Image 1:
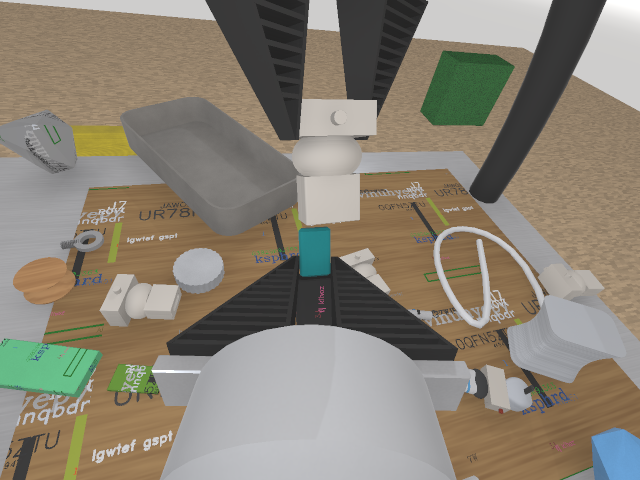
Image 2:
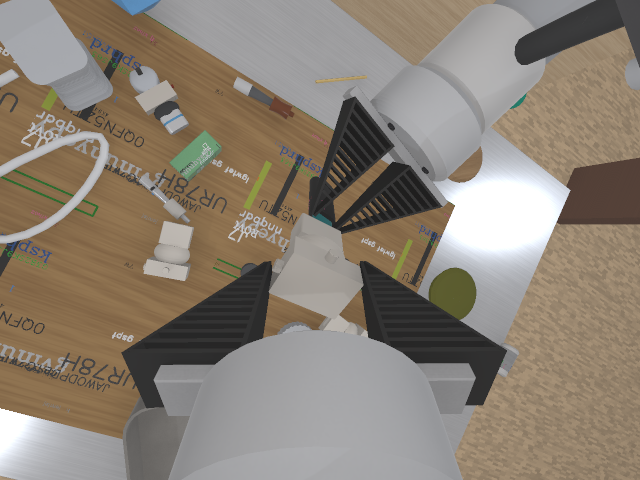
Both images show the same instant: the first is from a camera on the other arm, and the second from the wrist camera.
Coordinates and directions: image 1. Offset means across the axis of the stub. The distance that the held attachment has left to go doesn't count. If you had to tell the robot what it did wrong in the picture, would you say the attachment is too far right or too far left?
I'd say it's too far right.
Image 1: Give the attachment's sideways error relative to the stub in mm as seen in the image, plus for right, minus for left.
+7 mm
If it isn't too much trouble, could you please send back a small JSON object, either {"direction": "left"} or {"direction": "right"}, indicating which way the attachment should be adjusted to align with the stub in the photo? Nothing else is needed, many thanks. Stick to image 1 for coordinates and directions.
{"direction": "left"}
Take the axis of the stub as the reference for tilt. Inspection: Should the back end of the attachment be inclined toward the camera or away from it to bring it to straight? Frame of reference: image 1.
The back end should be inclined 2° toward the camera.
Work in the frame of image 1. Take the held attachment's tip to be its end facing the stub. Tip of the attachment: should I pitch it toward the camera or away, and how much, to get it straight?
Away, 2°
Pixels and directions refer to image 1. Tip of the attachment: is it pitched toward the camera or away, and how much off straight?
Toward, 2°
